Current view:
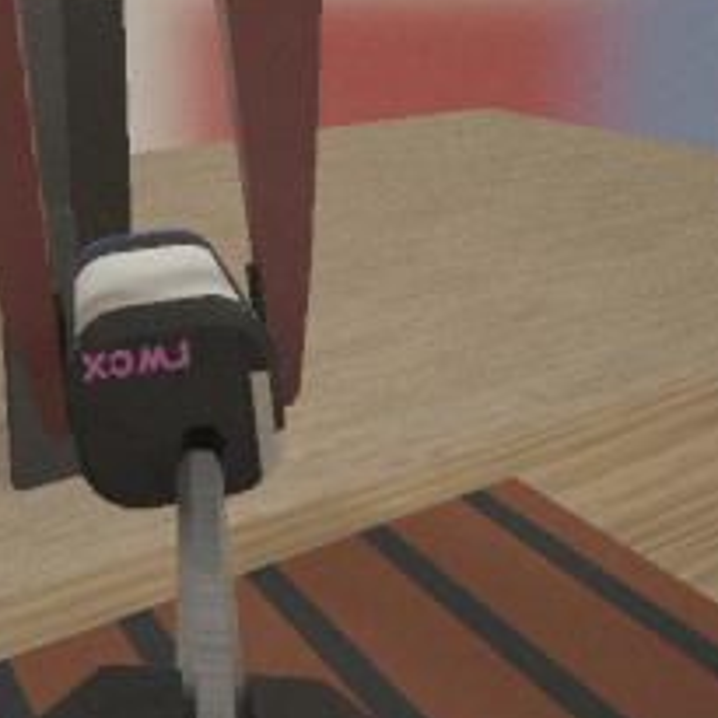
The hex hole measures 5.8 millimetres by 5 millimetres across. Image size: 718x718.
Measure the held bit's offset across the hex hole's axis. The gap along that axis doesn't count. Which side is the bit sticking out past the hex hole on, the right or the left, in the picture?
left
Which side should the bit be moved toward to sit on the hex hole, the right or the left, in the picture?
right
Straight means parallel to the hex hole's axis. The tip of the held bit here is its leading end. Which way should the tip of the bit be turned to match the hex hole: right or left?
Left
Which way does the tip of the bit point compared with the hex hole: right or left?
Right
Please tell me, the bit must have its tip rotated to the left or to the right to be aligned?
To the left.
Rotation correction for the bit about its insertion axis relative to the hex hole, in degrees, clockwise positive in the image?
-11
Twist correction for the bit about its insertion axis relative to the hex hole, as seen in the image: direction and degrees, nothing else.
counterclockwise 11°
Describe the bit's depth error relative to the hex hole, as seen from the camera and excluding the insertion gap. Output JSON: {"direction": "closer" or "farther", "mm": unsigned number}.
{"direction": "farther", "mm": 1.6}
